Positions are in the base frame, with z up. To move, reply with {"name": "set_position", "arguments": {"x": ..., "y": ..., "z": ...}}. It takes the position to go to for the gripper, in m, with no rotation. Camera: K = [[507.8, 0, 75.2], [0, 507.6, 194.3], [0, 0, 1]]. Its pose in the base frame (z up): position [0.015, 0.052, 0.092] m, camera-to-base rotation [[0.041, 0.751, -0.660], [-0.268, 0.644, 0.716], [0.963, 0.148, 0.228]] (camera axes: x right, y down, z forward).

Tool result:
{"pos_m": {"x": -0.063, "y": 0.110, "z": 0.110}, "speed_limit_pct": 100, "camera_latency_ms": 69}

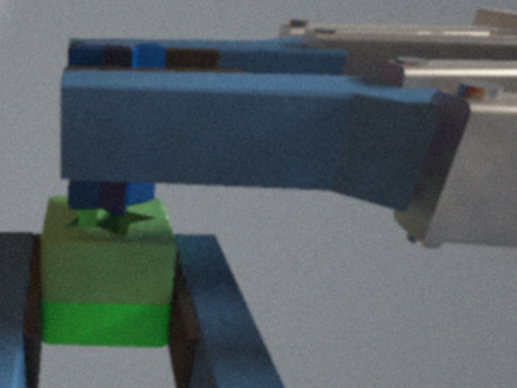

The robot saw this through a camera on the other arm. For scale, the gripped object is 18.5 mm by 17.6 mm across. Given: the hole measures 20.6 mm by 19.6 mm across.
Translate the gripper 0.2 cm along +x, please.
{"name": "set_position", "arguments": {"x": -0.061, "y": 0.110, "z": 0.110}}

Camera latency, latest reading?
69 ms
